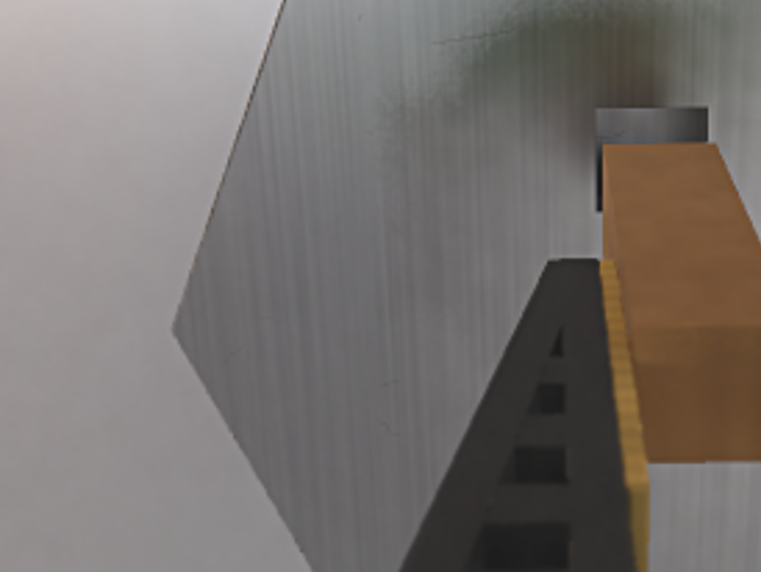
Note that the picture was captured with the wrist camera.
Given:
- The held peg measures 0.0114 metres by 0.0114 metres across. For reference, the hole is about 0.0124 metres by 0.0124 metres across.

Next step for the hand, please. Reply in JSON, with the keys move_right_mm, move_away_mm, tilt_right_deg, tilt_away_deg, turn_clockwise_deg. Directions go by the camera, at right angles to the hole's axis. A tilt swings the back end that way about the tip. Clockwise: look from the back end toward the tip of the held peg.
{"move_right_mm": 0.3, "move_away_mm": 0.3, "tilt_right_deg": 0, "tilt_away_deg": 0, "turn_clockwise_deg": 0}
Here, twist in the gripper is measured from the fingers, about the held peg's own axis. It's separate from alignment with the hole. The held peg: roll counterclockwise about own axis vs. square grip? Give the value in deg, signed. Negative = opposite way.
0.0
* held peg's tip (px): (657, 195)
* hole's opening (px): (651, 160)
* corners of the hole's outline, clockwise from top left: (595, 108), (708, 107), (705, 211), (595, 212)
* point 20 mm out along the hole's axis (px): (672, 235)
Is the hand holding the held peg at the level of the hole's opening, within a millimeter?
no
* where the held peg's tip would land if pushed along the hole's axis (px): (648, 159)
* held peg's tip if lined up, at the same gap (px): (661, 197)
